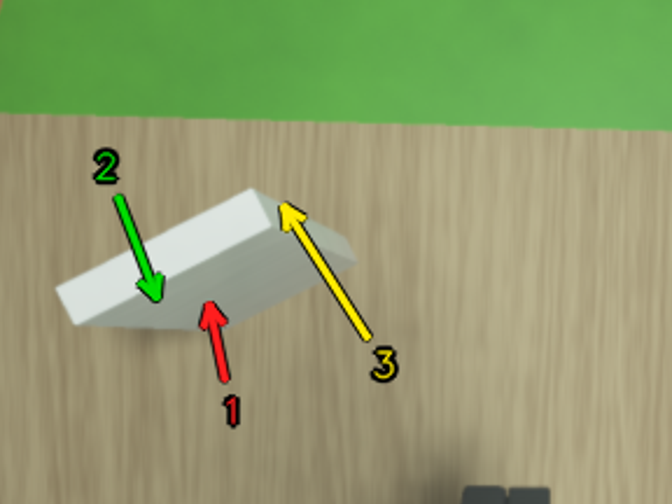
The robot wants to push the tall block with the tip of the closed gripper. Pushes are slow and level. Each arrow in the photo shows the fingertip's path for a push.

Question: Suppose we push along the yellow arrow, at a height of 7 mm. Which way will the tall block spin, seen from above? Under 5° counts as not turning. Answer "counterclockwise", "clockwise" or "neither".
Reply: counterclockwise
